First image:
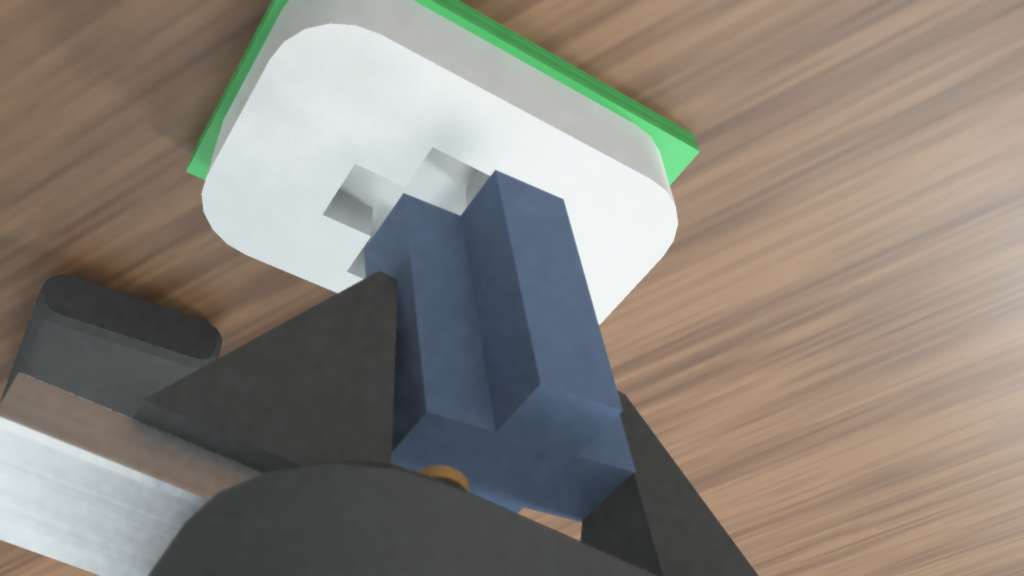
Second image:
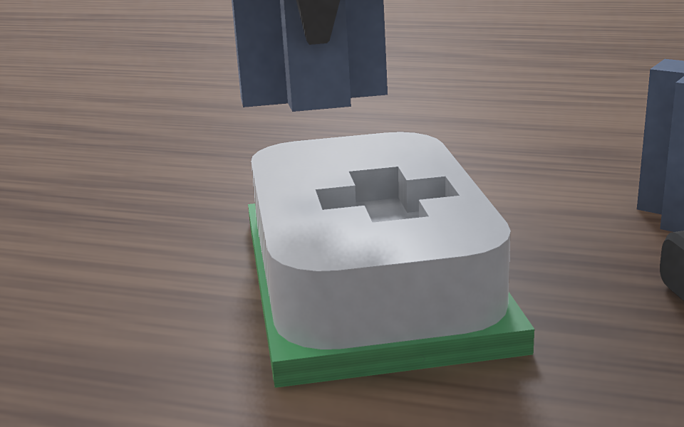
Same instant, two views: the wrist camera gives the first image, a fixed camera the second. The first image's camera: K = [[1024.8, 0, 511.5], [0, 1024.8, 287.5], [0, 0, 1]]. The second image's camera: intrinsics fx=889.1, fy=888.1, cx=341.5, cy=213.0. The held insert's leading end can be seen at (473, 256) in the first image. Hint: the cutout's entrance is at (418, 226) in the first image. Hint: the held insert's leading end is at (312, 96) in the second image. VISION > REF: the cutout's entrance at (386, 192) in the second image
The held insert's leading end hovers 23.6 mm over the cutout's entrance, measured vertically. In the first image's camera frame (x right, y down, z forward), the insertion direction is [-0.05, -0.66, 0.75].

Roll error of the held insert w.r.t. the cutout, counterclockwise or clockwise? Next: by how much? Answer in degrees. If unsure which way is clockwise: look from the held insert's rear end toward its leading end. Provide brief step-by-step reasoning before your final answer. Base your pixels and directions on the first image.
Across its leading end, its midline runs from (383, 221) to (556, 287)
Matched to the cutout, that would run from (383, 221) to (556, 287)
So it's rolled about 0°
Answer: 0°
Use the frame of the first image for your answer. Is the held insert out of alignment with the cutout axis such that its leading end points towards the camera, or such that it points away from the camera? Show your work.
Leading end at (473, 256)
30 mm back along its center line: (500, 412)
If it were straight, that would be at (480, 405)
The difference has a component of 8.9 px away from the camera
At about 5.29 px/mm, that's 8.9 / 5.29 = 1.7 mm
Its rear end leans asin(1.7 / 30) = 3° that way, so its leading end points towards the camera
Answer: towards
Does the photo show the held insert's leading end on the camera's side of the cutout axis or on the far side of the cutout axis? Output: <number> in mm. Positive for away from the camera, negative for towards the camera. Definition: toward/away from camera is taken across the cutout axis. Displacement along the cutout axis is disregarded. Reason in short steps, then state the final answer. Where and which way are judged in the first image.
The first image: leading end at (473, 256), cutout at (418, 226)
The second image: leading end at (312, 96), cutout at (386, 192)
Let g be the gap along the axis, d the offset away from the first image's camera, and s the offset to the right in the first image
s ≈ 8.8 mm
In the first image it looks 4.2 mm out along the axis: 0.61 g + 0.79 d - 0.03 s = 4.2
In the second image it looks 21.1 mm out along the axis: 0.92 g + 0.25 d + 0.29 s = 21.1
Solving: g = 23.6 mm, d = -12.5 mm
Answer: -12.5
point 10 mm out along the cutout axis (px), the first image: (417, 263)
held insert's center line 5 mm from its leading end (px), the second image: (311, 73)
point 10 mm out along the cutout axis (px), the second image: (385, 150)
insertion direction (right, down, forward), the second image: [0.05, 0.91, 0.40]
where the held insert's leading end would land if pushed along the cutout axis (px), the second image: (318, 197)
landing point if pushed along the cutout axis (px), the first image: (470, 167)
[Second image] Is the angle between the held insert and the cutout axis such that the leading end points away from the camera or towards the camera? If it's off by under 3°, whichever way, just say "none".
towards
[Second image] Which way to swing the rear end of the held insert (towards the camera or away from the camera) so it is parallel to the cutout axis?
towards
